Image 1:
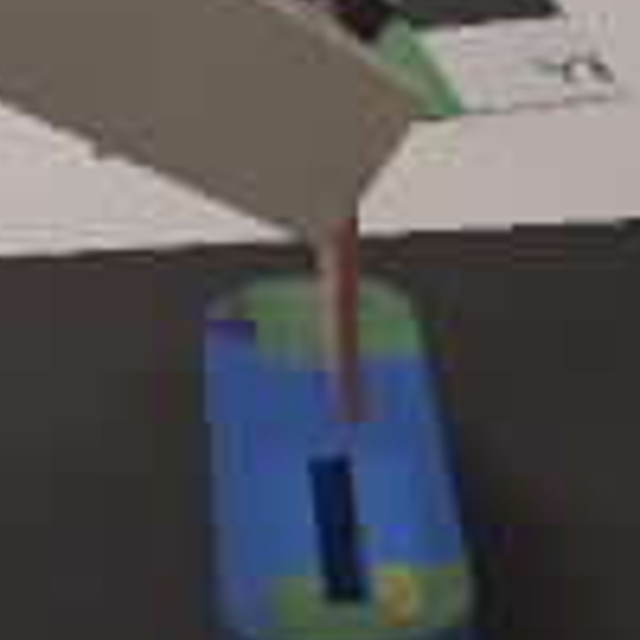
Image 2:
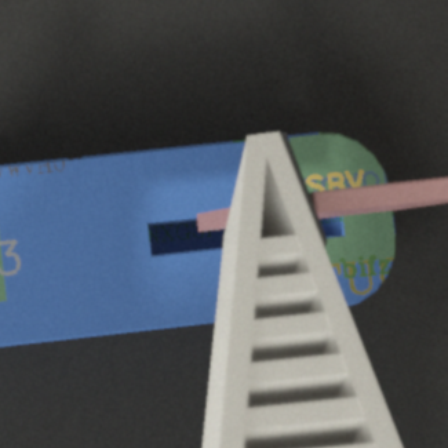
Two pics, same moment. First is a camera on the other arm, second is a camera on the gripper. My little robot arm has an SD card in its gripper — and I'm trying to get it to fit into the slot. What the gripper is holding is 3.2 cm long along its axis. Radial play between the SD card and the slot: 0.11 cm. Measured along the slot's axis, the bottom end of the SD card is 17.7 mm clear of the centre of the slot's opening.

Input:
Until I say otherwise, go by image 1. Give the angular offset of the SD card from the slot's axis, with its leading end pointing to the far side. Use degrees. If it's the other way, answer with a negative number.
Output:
0
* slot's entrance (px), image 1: (339, 526)
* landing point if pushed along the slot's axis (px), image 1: (349, 519)
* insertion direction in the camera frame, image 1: [0.00, 0.82, 0.57]
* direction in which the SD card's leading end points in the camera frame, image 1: [0.00, 0.82, 0.57]

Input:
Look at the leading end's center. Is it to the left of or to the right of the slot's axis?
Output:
right

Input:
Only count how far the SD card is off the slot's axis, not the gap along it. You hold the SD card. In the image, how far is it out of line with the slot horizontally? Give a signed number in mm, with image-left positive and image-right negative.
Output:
-1.0 mm

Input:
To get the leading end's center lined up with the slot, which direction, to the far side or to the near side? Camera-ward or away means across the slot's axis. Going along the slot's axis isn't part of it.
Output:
near side

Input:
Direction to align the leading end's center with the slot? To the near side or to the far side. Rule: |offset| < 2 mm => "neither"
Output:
neither
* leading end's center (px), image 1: (343, 363)
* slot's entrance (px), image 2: (246, 228)
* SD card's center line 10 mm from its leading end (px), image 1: (339, 268)
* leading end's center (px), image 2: (293, 212)
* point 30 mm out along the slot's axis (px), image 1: (327, 252)
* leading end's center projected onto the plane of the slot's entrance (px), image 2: (237, 221)
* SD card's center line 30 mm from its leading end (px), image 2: (424, 191)
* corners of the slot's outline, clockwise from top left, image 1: (308, 458), (351, 455), (373, 601), (327, 604)
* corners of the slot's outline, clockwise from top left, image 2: (148, 222), (339, 202), (343, 234), (152, 255)

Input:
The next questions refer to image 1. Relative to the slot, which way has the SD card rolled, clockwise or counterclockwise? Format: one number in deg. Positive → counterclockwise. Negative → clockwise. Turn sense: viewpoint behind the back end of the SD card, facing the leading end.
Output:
0

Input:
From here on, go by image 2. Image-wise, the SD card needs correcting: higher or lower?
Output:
Lower

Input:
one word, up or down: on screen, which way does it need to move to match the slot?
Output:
down
